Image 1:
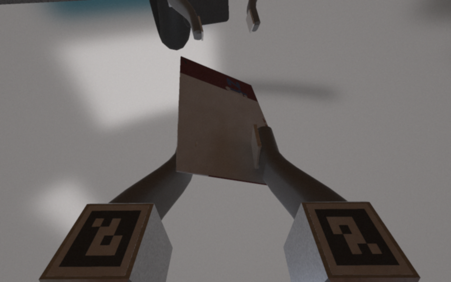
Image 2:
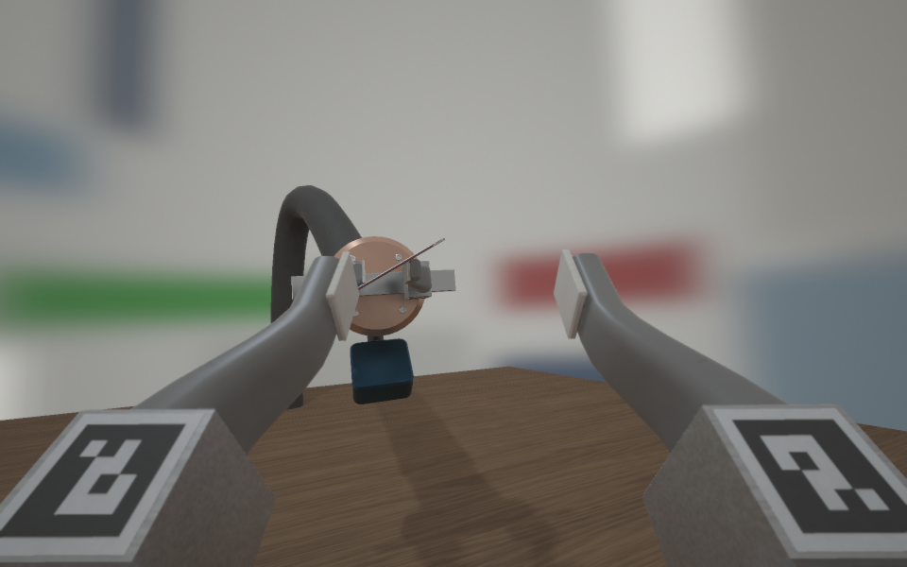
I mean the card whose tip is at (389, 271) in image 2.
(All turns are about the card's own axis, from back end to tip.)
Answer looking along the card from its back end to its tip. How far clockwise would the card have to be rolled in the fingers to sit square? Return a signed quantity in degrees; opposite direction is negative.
-28
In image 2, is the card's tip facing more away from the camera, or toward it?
toward
